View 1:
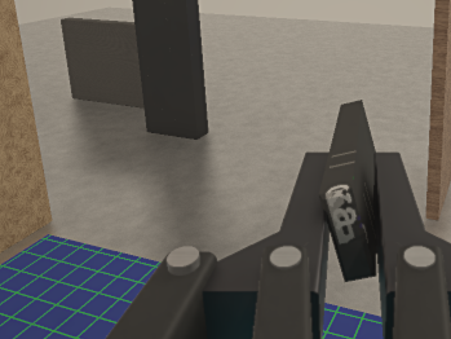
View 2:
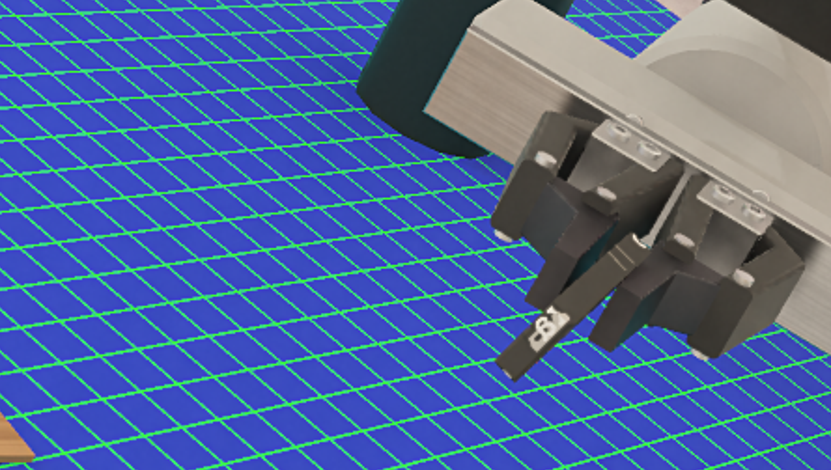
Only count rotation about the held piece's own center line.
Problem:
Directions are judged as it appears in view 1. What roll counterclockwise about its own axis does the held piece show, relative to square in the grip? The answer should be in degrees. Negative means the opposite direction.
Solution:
14.6
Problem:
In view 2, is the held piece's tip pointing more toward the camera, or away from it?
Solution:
Toward
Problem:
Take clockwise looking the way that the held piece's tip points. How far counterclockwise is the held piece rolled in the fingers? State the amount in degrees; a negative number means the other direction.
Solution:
14.6
